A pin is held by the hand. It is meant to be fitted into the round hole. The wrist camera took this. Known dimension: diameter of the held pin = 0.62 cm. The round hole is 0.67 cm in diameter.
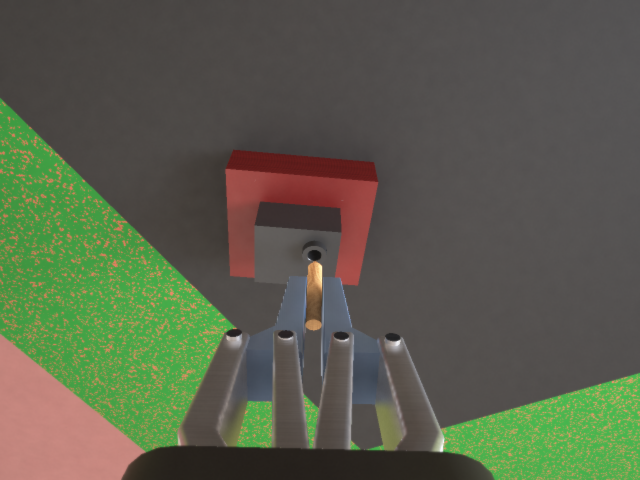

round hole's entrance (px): (314, 255)
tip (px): (315, 262)
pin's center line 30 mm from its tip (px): (313, 312)
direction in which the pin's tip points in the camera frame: [0.01, -0.62, 0.78]
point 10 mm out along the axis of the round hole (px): (314, 269)
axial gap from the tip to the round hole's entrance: 9.9 mm
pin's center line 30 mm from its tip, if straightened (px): (314, 310)
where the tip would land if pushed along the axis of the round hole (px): (315, 248)

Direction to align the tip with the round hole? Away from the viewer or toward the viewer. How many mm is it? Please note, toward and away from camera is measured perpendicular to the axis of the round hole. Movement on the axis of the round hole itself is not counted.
away, 4.1 mm

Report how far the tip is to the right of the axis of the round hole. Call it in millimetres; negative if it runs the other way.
0.5

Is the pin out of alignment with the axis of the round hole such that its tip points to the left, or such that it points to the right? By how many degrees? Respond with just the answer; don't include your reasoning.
0°

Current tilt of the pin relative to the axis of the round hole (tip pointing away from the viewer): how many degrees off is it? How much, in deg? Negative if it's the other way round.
-2

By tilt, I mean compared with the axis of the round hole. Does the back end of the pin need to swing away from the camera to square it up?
No
